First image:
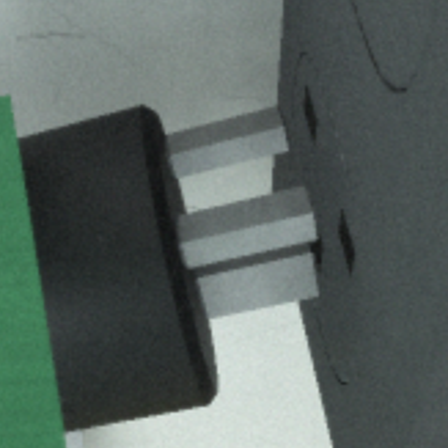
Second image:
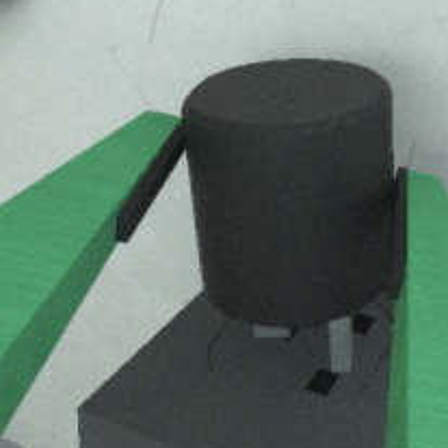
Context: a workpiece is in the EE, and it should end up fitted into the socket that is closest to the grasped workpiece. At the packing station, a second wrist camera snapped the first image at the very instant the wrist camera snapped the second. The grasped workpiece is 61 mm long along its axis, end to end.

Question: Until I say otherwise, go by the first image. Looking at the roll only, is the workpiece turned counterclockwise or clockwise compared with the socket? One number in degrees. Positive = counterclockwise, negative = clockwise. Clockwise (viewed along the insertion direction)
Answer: 19
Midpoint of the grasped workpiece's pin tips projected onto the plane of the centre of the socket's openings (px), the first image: [321, 222]
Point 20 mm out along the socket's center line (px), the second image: [313, 267]
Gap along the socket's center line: 2 mm
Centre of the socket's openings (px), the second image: [306, 338]
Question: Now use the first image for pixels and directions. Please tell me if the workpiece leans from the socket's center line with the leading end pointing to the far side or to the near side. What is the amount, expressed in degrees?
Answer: 6 deg to the near side
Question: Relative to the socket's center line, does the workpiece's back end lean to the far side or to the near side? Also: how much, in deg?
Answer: 6 deg to the far side
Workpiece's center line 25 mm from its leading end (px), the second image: [299, 239]
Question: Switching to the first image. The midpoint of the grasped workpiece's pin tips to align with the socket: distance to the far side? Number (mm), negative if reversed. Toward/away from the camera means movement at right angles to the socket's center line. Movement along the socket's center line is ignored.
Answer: 0
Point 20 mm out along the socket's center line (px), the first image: [176, 240]
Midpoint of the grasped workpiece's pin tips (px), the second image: [306, 333]
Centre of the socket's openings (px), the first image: [321, 220]
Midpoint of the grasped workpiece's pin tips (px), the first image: [309, 223]
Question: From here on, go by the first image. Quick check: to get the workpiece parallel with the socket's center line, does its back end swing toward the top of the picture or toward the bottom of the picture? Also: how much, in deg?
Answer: 5 deg up
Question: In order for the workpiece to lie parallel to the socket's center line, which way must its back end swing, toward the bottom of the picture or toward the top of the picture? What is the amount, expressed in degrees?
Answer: 5 deg up
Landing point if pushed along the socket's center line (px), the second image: [305, 339]
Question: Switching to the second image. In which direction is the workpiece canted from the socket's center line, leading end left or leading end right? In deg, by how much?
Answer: 8 deg right
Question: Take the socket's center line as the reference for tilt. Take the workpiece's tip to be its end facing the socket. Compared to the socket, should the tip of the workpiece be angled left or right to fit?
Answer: Left.
